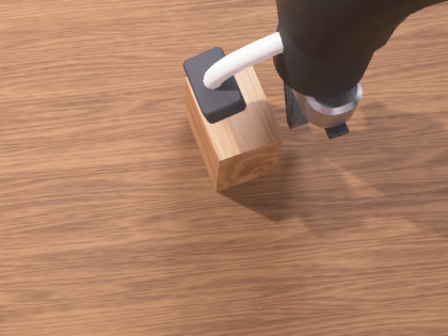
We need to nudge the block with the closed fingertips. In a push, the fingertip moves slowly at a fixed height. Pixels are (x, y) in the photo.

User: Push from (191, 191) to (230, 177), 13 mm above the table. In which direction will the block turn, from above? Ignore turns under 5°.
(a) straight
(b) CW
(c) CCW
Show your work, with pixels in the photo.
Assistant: In the photo, it goes mostly right.
The center of mass is at (231, 126). Projected to the push's height, it's at (229, 138).
The push's line passes below the center of mass.
Pushing right, below the center of mass, turns it counterclockwise.
Answer: c
